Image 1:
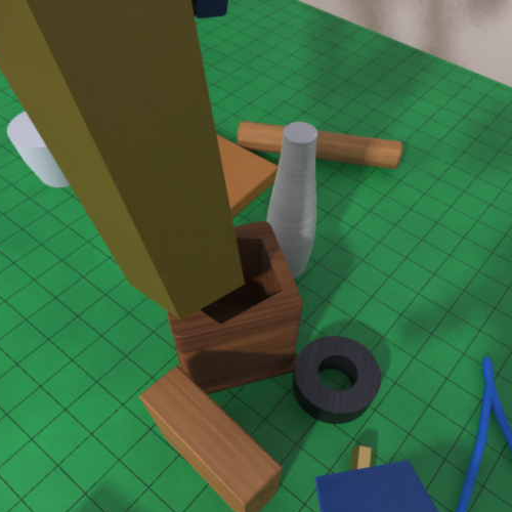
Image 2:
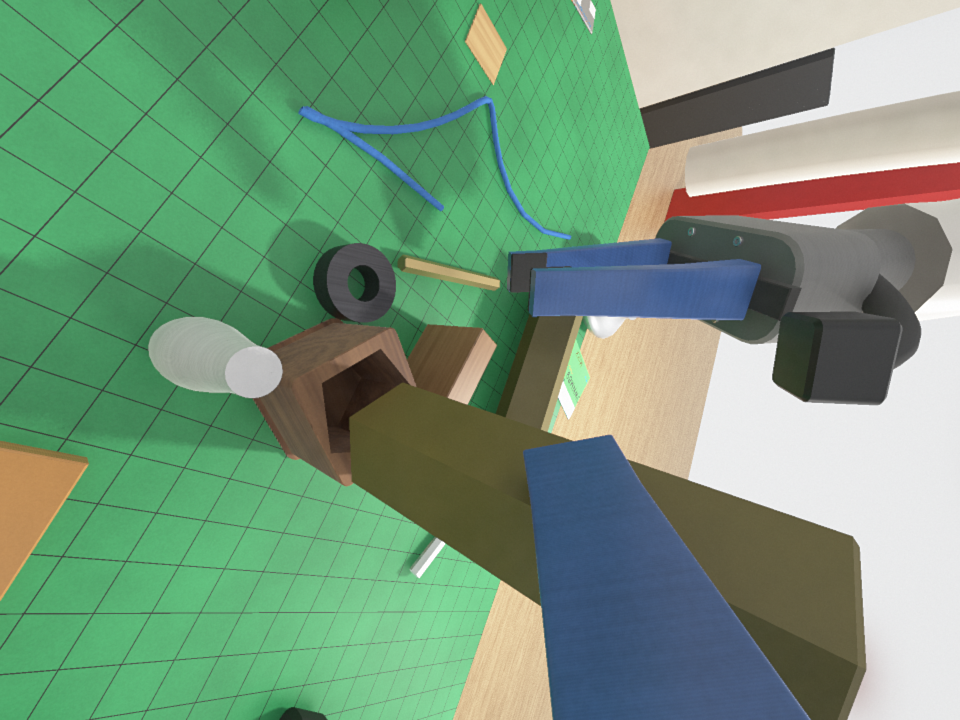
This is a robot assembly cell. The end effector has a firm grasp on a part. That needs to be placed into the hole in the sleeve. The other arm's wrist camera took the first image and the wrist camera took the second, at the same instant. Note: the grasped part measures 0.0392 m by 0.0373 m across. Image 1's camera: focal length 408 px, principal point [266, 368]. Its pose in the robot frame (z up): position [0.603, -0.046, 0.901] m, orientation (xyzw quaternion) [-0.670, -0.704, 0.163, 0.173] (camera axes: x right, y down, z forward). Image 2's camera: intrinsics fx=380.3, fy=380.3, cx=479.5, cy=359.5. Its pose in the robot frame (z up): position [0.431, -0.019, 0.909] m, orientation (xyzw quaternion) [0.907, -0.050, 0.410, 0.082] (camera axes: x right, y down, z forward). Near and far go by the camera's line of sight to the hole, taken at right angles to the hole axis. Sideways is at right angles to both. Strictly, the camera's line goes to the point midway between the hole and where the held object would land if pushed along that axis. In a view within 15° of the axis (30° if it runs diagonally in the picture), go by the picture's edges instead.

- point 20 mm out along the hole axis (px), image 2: [403, 416]
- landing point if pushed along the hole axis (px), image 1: [191, 279]
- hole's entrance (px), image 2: [370, 405]
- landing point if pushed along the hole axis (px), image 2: [380, 431]
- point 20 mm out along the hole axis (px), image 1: [221, 231]
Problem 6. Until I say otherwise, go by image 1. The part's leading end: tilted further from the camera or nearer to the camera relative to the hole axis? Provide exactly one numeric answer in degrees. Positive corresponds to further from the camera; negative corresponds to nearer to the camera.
+1
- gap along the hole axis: 0.0045 m
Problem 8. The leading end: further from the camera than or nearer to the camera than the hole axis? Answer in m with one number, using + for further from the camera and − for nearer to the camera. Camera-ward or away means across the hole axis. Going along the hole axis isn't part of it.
-0.0007
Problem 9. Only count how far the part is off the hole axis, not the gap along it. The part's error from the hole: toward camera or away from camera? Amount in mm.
Toward camera, 0.7 mm.
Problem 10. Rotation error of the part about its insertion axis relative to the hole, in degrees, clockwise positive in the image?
+2
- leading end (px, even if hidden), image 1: [189, 271]
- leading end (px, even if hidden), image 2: [387, 434]
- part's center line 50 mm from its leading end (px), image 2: [492, 485]
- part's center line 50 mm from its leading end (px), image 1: [139, 134]
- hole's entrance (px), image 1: [225, 273]
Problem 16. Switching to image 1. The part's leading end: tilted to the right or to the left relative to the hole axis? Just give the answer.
right
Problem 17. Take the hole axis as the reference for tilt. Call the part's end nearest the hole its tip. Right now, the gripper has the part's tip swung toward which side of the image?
Right
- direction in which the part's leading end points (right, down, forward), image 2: [-0.78, -0.19, 0.60]
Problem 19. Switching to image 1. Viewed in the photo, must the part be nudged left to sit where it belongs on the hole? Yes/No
No
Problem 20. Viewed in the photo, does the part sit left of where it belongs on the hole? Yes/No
Yes
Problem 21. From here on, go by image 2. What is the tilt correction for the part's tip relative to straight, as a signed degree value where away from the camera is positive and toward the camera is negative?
+5°
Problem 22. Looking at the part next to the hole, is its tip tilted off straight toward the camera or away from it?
Its tip is tilted off toward the camera.
